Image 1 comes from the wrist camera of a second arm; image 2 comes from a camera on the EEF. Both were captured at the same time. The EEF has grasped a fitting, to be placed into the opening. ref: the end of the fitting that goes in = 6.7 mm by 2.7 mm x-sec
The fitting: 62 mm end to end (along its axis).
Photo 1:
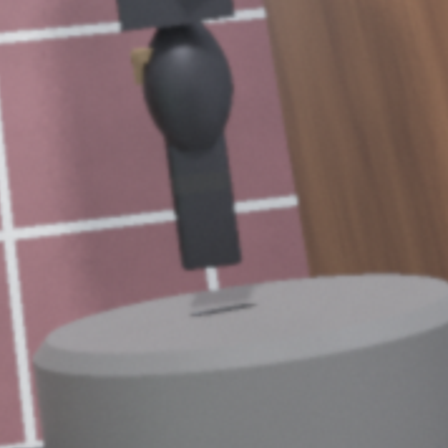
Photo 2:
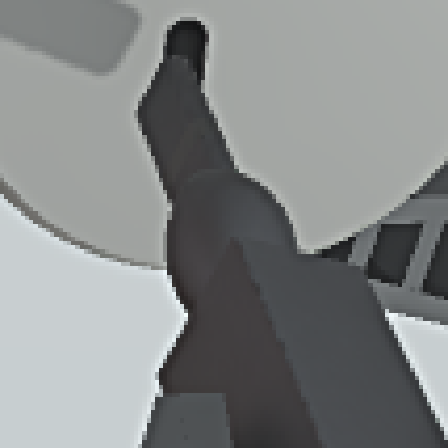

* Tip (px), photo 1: (212, 265)
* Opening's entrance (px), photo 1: (223, 309)
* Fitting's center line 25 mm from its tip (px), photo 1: (180, 37)
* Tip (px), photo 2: (163, 89)
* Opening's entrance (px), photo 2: (184, 60)
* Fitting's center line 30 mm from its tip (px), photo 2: (274, 356)
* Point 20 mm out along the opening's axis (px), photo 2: (218, 213)
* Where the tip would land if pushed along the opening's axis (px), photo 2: (156, 57)
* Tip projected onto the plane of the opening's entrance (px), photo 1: (218, 307)
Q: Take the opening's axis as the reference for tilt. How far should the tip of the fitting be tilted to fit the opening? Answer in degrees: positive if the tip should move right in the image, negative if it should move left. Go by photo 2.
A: +7°
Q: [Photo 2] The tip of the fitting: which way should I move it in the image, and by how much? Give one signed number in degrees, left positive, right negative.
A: -7°
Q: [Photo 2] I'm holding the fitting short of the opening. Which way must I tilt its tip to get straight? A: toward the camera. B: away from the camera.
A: B
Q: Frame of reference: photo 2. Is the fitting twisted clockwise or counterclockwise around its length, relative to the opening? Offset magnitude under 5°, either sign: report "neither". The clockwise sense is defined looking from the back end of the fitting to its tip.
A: Clockwise
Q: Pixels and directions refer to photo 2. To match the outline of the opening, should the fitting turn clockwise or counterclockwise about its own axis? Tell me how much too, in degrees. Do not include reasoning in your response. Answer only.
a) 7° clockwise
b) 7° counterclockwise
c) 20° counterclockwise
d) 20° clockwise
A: c
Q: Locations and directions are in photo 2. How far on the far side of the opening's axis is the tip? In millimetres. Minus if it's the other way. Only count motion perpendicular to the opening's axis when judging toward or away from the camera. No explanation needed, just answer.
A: -0.8
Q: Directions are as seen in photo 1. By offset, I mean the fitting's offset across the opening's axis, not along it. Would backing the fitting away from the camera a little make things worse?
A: Yes
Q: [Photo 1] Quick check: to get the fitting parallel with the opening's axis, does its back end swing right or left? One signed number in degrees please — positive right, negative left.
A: -1
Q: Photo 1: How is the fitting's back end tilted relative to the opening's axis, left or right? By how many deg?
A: Right, 1°
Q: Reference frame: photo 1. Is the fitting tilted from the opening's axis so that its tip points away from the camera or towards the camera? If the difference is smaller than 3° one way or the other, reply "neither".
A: Away
